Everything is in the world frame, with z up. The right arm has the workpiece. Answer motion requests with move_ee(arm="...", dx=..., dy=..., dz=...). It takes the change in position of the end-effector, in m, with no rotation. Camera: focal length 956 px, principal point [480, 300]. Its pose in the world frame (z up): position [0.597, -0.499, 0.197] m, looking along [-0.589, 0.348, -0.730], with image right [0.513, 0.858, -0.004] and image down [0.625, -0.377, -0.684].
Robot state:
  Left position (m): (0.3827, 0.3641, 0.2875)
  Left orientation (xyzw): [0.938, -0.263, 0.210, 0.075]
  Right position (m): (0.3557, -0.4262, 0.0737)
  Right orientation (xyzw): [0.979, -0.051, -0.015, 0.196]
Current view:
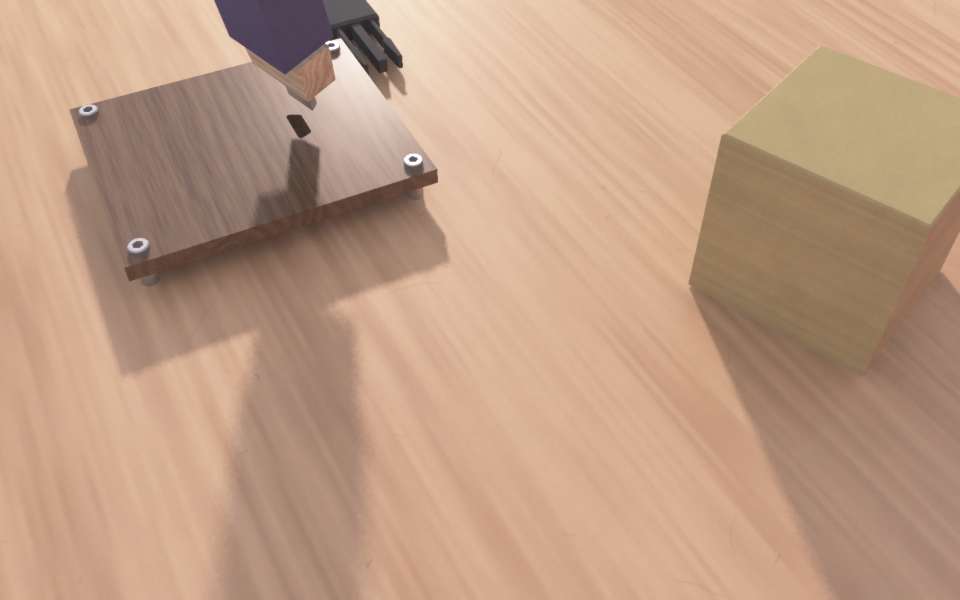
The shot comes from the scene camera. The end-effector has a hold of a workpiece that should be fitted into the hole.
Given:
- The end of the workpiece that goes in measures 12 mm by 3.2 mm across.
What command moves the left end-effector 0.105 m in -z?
move_ee(arm="left", dx=0.0000, dy=0.0000, dz=-0.1050)

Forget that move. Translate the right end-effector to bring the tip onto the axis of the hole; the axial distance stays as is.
move_ee(arm="right", dx=0.0028, dy=-0.0039, dz=0.0000)
